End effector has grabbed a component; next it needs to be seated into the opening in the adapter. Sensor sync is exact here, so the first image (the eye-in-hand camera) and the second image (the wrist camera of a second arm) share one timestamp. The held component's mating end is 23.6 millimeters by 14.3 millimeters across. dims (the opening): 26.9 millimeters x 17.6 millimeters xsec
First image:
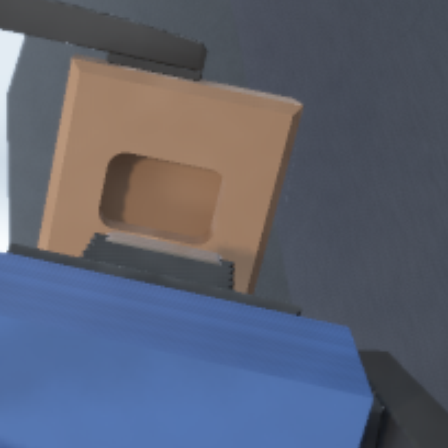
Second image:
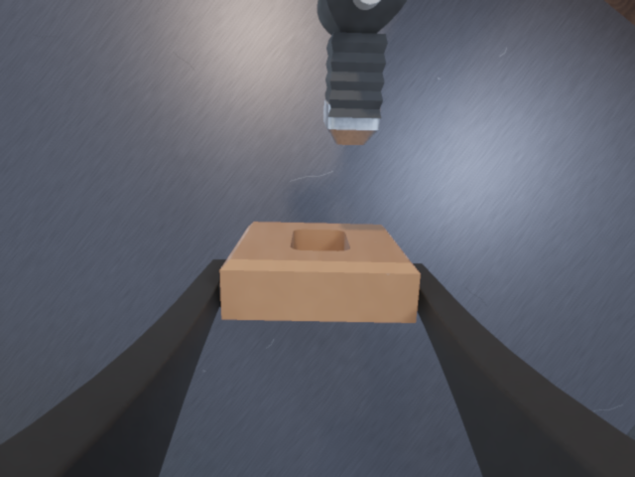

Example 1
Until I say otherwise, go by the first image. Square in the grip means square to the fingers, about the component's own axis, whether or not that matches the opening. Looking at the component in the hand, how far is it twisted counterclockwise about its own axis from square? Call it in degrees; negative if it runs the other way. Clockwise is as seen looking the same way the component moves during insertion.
-8
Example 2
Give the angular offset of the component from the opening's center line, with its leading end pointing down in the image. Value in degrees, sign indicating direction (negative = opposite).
1
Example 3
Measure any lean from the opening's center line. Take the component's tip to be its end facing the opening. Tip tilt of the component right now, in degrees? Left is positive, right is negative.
-7°
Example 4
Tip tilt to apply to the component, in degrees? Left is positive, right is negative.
+7°
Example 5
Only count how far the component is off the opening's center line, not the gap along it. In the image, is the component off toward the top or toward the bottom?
Bottom
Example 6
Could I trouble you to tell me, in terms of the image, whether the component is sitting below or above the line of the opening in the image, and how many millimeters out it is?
Below, 8 mm
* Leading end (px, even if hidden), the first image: [160, 270]
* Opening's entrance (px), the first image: [161, 199]
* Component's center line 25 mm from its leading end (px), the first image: [148, 309]
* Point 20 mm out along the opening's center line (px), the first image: [165, 220]
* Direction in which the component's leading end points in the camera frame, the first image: [0.14, -0.31, 0.94]
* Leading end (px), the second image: [348, 141]
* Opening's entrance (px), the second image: [319, 239]
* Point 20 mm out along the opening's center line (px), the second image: [321, 175]
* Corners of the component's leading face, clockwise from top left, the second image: [333, 138], [359, 138], [365, 145], [336, 144]
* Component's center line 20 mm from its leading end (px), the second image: [352, 68]
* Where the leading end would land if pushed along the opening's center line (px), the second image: [344, 239]
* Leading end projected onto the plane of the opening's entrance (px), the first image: [154, 232]
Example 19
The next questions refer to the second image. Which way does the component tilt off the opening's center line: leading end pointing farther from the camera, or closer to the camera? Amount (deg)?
7° farther
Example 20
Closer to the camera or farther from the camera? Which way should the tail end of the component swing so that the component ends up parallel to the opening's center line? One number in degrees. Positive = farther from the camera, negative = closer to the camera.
7
